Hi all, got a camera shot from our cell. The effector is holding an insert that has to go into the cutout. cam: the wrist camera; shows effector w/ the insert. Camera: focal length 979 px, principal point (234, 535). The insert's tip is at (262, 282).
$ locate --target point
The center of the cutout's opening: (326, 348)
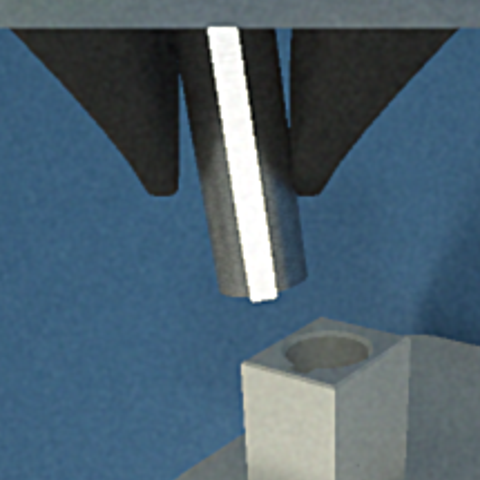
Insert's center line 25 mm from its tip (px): (227, 49)
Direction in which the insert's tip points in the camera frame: [0.16, 0.86, 0.49]
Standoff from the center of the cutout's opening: 13 mm
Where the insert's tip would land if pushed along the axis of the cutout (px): (267, 384)
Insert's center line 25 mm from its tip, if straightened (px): (251, 48)

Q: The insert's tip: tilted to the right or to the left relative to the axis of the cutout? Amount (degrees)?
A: Right, 6°

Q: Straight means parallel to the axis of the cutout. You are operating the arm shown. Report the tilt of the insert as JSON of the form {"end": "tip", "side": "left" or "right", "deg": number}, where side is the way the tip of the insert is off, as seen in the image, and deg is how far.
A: {"end": "tip", "side": "right", "deg": 6}

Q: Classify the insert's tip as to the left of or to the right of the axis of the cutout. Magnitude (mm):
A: Left, 8 mm

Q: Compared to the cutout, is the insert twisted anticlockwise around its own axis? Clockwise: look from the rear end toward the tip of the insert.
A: Yes

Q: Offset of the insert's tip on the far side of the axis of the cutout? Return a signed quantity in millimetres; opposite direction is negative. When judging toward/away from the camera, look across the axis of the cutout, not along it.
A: -10

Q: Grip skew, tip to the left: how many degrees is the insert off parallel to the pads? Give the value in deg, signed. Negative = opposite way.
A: -9
